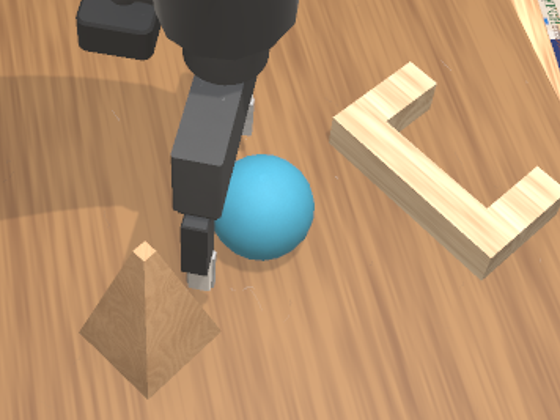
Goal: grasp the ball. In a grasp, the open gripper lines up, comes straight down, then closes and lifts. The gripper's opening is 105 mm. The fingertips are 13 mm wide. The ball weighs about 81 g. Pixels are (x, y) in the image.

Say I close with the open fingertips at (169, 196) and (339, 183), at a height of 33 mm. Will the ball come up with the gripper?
Yes.
